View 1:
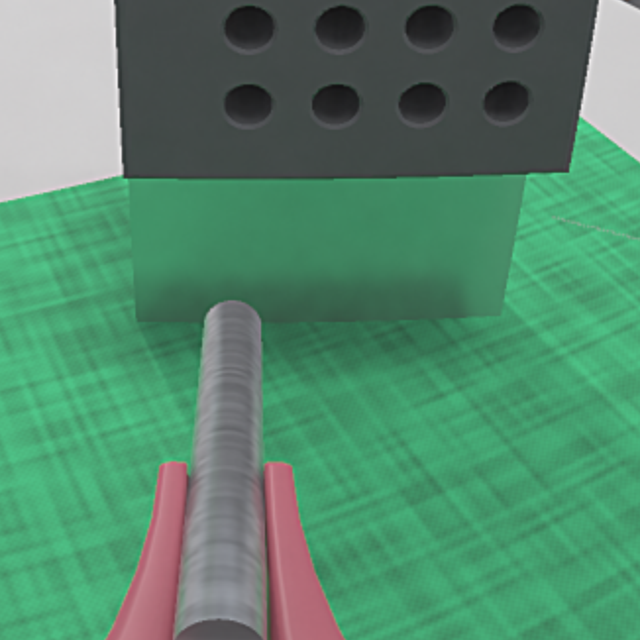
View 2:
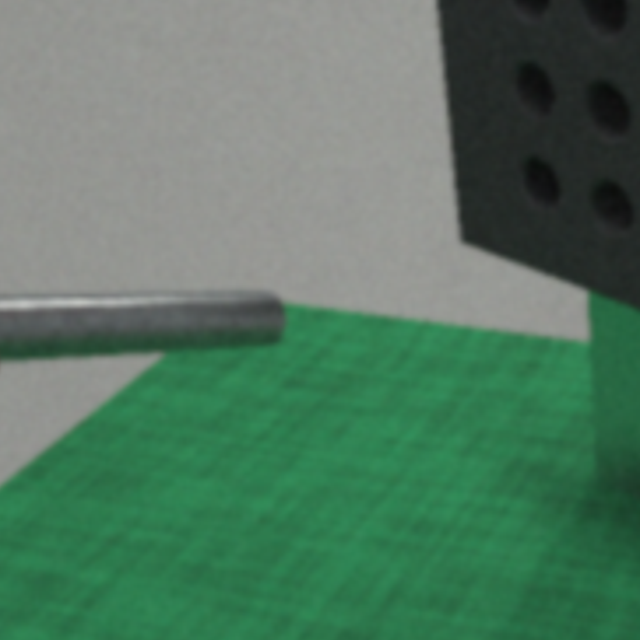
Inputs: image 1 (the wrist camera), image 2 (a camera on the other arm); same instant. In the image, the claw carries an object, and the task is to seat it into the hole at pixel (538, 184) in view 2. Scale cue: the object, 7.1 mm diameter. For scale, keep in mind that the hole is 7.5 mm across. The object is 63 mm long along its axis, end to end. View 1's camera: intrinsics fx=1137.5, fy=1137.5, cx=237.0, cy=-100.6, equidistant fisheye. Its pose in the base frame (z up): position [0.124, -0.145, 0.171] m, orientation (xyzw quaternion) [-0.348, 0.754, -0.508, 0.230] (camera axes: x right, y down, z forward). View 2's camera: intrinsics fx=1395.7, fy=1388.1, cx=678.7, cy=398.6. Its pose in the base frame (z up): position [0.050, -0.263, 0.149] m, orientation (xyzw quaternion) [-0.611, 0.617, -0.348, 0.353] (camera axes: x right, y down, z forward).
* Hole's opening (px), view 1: [248, 106]
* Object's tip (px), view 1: [232, 326]
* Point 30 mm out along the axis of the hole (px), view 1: [251, 228]
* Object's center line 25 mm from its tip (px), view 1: [228, 422]
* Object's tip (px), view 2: [268, 318]
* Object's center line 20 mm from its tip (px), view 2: [115, 324]
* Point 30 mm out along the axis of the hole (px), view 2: [370, 254]
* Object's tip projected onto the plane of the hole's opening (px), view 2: [528, 208]
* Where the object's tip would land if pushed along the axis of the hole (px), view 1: [231, 129]

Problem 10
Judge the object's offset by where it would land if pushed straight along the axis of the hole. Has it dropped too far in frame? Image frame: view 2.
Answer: Yes

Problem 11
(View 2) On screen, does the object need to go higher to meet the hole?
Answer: Yes

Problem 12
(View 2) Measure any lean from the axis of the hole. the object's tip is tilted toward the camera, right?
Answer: no

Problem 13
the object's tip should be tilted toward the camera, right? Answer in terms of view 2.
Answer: yes

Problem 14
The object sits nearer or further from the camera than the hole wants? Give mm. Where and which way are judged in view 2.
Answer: Further, 4.3 mm.

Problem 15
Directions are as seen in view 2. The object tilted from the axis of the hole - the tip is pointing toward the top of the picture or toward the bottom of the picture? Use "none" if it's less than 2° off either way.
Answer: Down

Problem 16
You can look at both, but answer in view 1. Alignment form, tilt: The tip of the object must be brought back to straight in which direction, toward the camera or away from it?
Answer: The tip must be brought back 19.6° toward the camera.

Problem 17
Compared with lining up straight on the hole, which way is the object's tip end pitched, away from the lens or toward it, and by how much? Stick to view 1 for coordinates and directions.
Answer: Away from the lens, 19.6°
